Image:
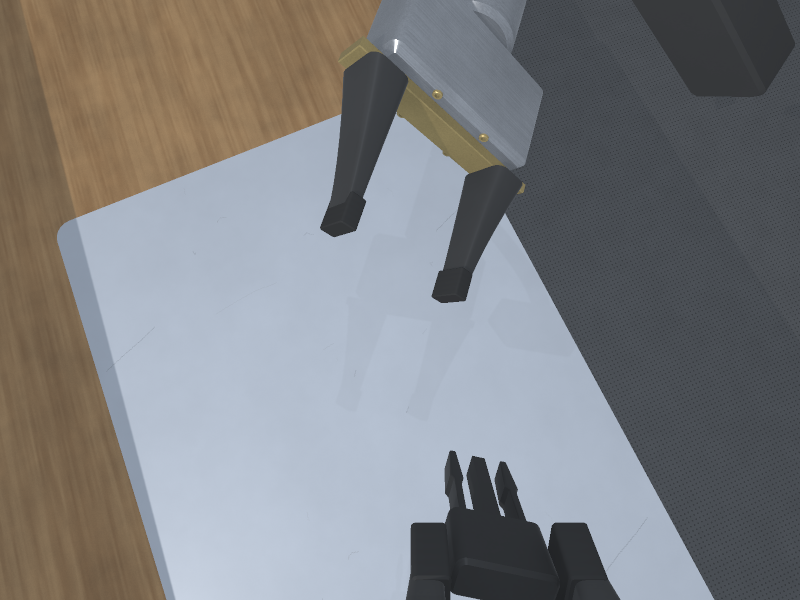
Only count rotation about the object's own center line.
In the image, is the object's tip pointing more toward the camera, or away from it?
away

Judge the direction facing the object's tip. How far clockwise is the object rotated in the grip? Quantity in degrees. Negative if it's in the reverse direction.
-13

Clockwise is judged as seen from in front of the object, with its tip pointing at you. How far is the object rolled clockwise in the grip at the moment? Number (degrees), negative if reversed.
-13
